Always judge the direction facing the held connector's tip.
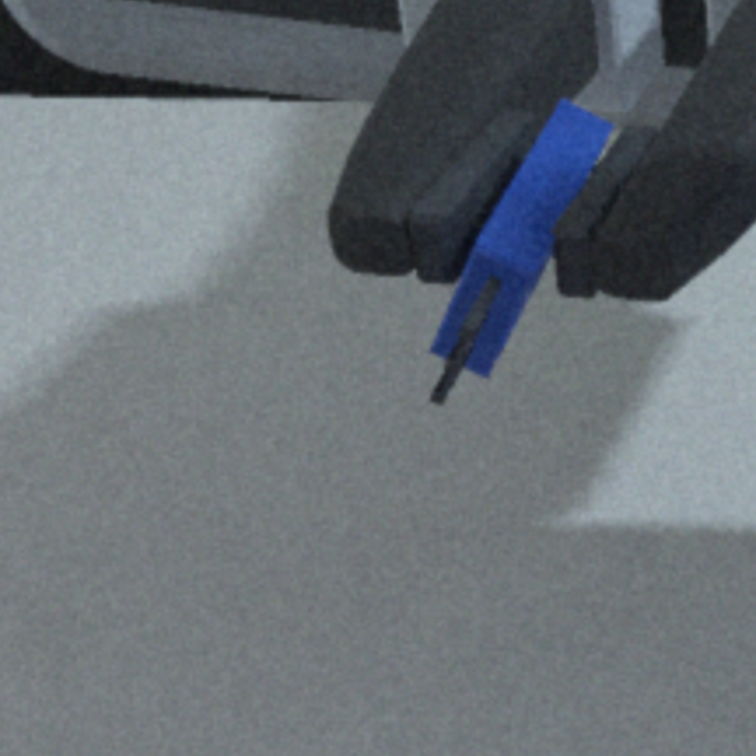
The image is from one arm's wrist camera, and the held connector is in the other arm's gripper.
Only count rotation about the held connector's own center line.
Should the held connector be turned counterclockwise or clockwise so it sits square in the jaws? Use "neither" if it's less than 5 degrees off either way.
counterclockwise
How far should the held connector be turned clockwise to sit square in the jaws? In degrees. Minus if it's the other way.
-26
